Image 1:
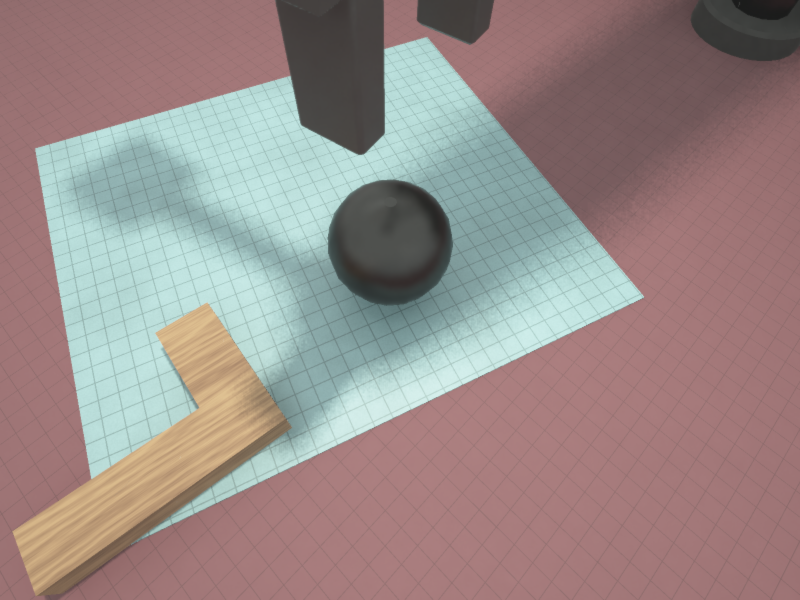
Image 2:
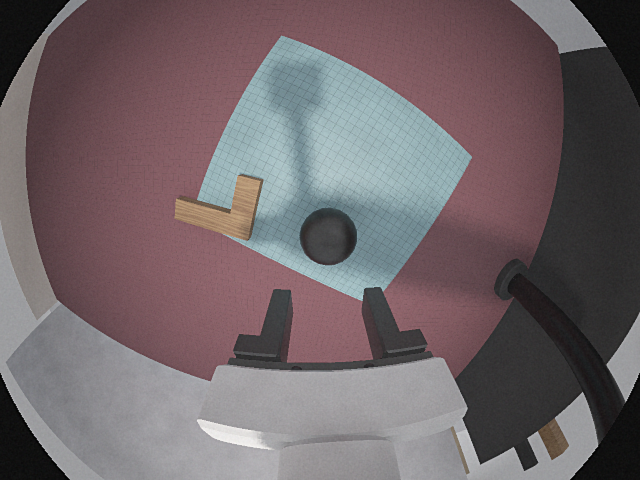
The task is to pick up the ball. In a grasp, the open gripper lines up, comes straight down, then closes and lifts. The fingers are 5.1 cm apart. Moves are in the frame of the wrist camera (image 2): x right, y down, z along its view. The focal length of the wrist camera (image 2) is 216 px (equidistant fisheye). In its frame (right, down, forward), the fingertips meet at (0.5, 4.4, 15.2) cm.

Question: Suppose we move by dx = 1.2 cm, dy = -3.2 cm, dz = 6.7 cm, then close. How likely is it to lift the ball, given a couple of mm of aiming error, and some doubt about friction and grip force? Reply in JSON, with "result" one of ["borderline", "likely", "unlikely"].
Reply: {"result": "unlikely"}

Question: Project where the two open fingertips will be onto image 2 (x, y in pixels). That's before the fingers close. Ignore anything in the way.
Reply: (312, 252) and (361, 251)

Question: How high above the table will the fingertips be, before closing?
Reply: 6.6 cm

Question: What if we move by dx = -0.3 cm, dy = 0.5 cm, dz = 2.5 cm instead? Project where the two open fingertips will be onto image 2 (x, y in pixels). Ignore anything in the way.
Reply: (292, 298) and (352, 297)

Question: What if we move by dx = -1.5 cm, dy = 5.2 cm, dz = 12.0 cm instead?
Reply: (293, 312) and (332, 312)
